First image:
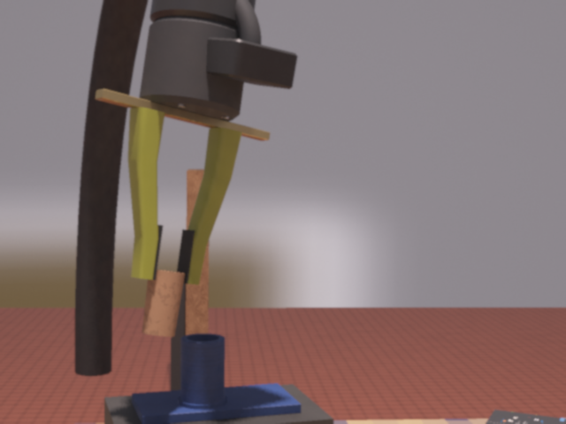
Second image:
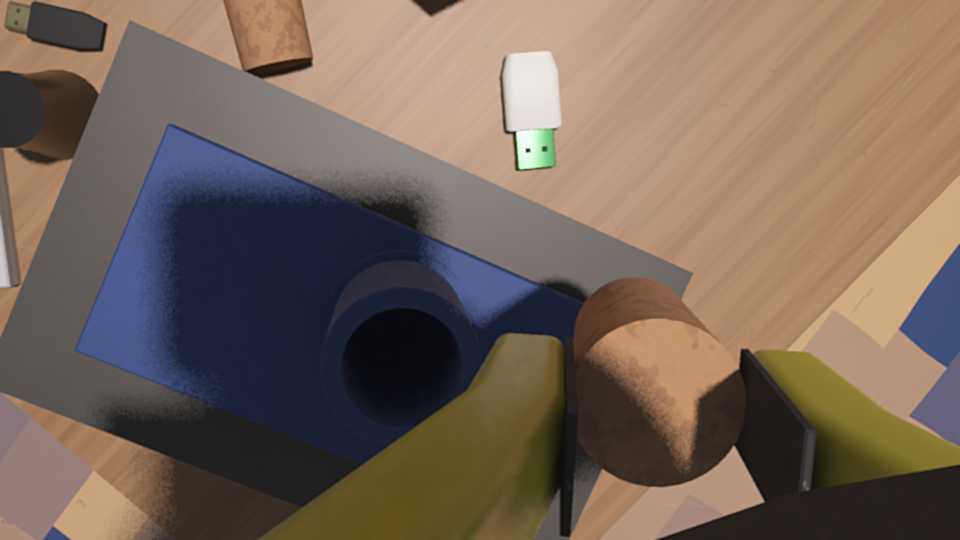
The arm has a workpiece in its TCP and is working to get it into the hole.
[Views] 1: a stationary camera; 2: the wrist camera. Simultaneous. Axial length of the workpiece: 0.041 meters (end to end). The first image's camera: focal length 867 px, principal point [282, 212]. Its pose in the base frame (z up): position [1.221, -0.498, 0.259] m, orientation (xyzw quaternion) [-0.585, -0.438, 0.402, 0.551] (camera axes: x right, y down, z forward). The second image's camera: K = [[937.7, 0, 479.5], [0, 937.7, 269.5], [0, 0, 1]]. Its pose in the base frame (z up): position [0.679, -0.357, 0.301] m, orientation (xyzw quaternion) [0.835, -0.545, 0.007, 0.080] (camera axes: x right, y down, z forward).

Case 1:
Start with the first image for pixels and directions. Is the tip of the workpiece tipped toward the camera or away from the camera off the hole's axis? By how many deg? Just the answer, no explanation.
toward, 7.4°

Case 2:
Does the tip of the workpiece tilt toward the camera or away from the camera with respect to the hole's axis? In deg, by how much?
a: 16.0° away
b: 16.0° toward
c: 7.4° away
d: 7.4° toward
d

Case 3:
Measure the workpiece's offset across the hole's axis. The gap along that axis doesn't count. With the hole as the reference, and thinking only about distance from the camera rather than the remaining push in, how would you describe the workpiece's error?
Closer to the camera than the target

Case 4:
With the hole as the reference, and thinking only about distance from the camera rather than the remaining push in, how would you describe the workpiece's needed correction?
Further from the camera

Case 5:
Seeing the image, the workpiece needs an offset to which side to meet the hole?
The right

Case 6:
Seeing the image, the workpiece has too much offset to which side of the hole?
The left

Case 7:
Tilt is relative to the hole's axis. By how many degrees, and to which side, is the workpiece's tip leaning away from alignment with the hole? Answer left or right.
7.5 degrees, left

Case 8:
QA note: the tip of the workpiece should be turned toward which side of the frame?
Right

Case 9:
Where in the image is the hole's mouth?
[203, 337]

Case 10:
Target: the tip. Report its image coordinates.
[158, 334]

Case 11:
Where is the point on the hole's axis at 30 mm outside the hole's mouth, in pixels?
[203, 294]

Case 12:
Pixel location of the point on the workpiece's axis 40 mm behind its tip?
[166, 273]

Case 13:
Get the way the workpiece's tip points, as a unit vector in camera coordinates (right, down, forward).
[-0.13, 0.99, -0.07]

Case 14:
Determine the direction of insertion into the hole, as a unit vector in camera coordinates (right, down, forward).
[-0.01, 1.00, 0.07]

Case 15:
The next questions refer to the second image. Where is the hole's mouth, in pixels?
[402, 367]

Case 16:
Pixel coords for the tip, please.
[633, 335]

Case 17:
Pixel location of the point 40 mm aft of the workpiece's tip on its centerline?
[656, 401]

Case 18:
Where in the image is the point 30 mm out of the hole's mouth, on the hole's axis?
[405, 412]

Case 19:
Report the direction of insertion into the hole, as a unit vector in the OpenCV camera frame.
[-0.10, -0.13, 0.99]

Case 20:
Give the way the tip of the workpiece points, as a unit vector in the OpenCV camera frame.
[0.08, -0.16, 0.98]

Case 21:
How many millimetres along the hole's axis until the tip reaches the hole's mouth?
8.9 mm

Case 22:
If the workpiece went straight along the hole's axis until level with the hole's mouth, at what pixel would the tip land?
[621, 326]

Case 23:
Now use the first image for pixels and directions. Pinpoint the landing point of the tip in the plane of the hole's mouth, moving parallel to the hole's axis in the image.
[158, 347]
